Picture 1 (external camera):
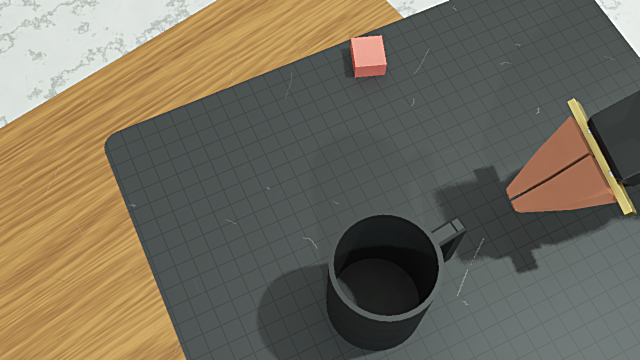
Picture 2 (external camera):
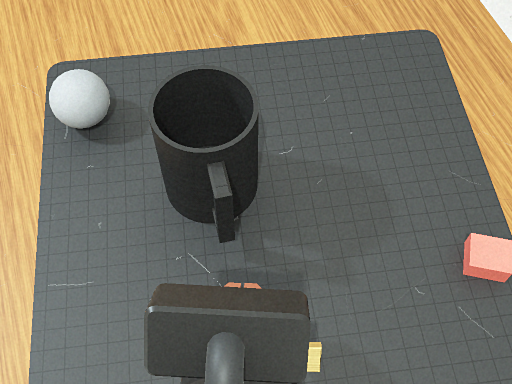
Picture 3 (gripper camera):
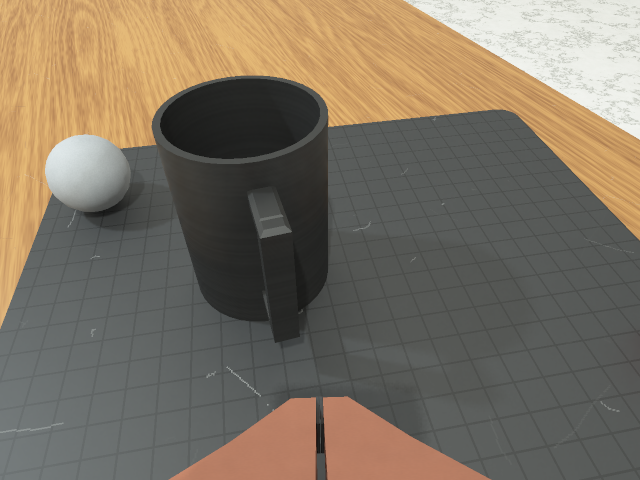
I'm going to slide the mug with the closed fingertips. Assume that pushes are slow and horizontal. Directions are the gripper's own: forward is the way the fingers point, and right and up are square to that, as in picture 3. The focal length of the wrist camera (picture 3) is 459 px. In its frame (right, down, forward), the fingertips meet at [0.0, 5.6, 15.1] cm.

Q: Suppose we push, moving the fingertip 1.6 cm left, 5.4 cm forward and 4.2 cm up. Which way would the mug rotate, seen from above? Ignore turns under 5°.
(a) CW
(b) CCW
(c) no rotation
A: c

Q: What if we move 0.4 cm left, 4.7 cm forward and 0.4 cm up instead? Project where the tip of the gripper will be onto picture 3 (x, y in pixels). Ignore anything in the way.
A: [308, 349]

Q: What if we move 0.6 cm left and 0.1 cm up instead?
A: [300, 406]

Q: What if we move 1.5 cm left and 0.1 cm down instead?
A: [275, 414]

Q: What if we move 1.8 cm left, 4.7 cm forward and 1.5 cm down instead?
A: [276, 391]
